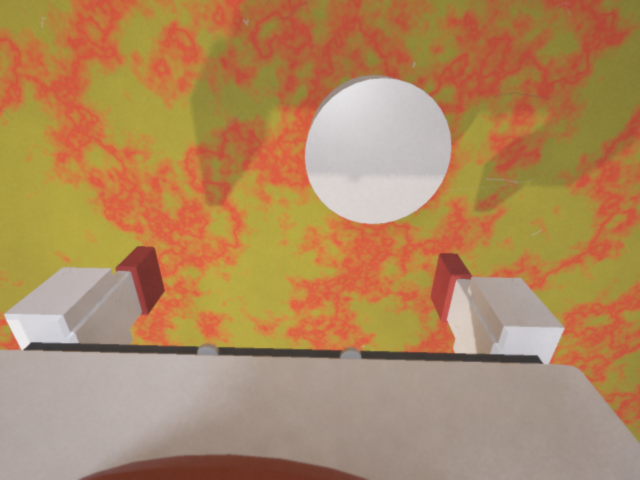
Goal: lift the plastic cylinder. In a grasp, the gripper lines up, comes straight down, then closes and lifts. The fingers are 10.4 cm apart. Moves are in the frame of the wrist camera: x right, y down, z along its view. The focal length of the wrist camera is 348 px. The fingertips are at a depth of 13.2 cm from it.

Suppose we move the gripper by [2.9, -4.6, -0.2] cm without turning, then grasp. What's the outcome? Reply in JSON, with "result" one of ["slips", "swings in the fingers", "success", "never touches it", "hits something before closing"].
{"result": "success"}

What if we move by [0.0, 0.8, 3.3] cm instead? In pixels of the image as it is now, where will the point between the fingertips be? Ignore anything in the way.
[301, 283]

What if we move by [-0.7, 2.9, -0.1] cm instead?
[276, 350]

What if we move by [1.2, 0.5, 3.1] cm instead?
[327, 277]

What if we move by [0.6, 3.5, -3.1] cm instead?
[309, 402]

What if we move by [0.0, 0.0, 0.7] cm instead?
[298, 271]

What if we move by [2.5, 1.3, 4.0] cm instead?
[353, 291]
